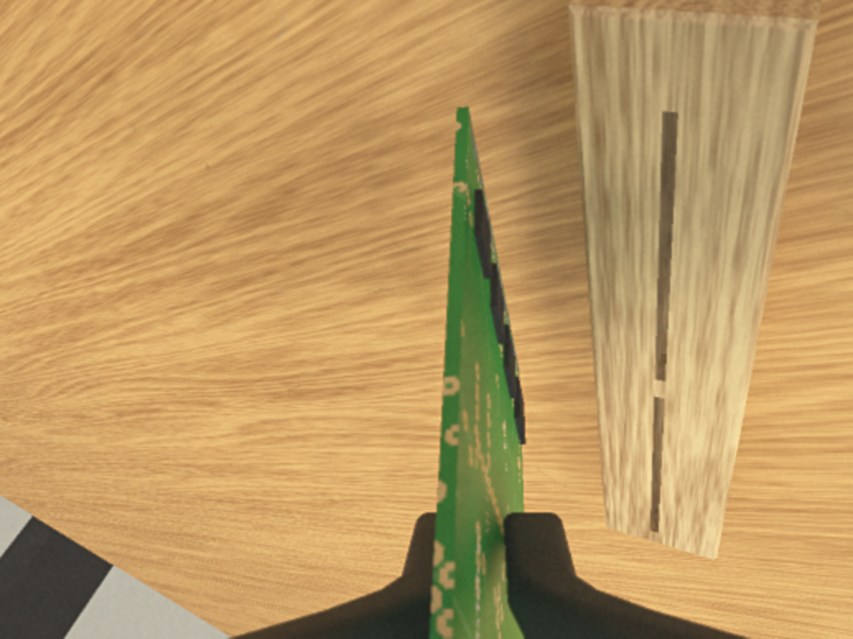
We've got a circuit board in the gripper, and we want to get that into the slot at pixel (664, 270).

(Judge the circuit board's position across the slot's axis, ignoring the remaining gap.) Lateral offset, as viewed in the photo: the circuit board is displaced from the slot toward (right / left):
Left
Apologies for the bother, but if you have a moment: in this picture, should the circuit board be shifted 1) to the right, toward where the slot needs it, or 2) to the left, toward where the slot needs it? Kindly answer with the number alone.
1
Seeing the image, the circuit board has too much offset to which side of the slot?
The left
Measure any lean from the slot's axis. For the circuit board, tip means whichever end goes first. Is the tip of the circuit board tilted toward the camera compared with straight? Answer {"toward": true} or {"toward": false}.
{"toward": false}
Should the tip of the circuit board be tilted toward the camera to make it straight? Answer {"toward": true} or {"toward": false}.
{"toward": true}
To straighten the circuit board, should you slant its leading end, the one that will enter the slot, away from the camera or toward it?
toward
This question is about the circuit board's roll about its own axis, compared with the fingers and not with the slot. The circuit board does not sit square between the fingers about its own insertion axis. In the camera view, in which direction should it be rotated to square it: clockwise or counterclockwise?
Clockwise
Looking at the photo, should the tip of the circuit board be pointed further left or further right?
It should be pointed further right.
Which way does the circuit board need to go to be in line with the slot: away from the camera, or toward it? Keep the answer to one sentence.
It needs to go toward the camera.
